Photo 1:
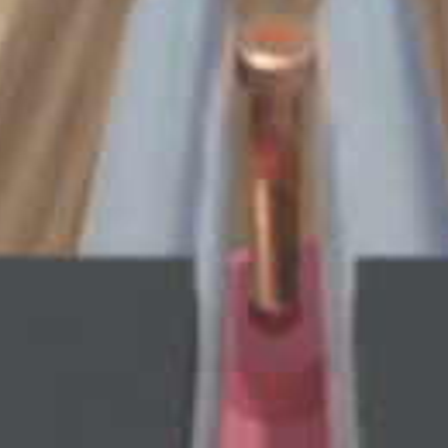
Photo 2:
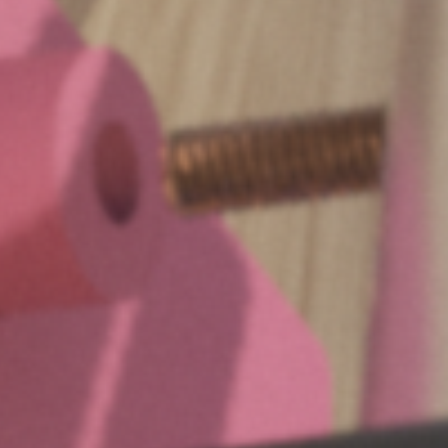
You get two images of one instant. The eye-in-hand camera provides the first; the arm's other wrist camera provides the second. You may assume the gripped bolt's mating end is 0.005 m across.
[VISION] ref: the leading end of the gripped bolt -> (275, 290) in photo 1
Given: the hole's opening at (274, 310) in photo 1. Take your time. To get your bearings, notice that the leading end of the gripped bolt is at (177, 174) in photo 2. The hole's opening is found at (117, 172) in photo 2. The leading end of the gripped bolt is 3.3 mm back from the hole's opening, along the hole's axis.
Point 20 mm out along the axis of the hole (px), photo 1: (275, 152)
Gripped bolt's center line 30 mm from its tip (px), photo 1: (275, 35)
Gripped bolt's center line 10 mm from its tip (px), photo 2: (366, 149)
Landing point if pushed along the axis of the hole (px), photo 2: (115, 181)
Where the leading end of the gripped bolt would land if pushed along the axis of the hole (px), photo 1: (275, 315)

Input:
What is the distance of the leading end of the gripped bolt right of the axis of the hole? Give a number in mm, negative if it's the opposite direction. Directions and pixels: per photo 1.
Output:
0.1

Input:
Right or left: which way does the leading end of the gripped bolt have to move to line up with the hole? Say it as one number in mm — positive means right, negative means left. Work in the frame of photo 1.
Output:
-0.1

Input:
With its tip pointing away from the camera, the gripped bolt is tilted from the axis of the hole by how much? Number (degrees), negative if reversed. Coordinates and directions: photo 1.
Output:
-1.3

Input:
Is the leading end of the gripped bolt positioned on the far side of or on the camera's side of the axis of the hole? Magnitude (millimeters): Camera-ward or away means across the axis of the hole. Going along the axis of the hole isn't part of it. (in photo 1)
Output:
Camera's side, 0.5 mm
